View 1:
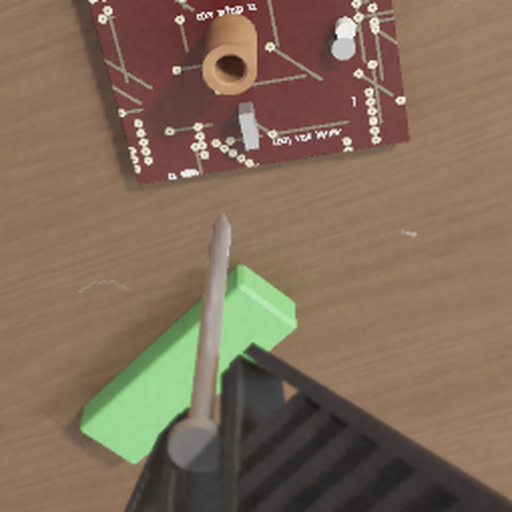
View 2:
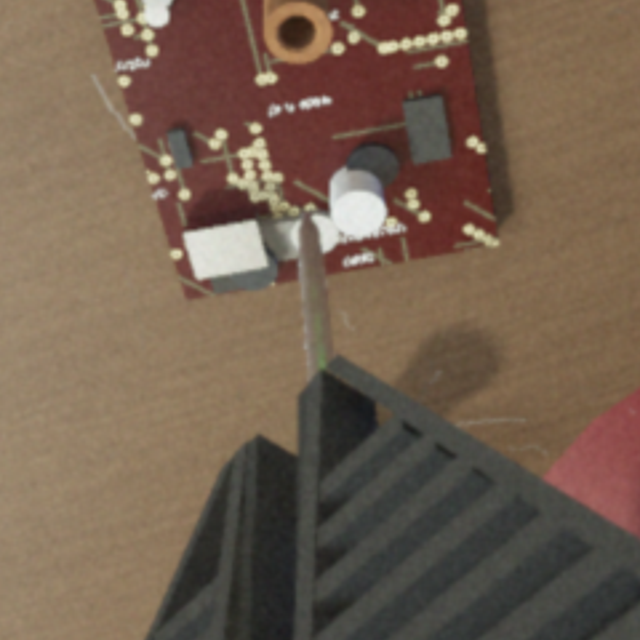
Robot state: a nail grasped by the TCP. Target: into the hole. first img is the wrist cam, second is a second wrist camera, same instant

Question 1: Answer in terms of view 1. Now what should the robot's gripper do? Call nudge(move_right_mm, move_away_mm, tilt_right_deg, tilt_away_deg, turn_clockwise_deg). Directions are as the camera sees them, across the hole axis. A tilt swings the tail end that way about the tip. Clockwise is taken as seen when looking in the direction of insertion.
nudge(0.0, -0.1, 2, 1, 0)
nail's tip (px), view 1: (222, 213)
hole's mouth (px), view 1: (229, 70)
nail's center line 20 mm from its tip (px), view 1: (211, 324)
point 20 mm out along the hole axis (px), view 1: (226, 132)
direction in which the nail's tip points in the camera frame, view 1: [0.05, -0.41, 0.91]
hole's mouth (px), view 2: (297, 33)
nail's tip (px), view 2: (306, 211)
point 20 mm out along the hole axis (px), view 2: (301, 110)
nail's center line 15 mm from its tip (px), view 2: (316, 317)
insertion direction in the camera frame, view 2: [-0.03, -0.43, 0.90]
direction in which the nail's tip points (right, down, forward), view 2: [-0.05, -0.45, 0.89]
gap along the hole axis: 39.6 mm
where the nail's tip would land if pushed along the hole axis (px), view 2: (297, 32)
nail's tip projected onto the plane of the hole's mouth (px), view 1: (229, 70)
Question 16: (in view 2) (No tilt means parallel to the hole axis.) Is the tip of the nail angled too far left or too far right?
Too far left
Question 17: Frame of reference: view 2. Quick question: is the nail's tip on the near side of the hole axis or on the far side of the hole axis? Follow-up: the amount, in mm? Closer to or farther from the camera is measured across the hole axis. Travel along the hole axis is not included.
0.1 mm to the near side
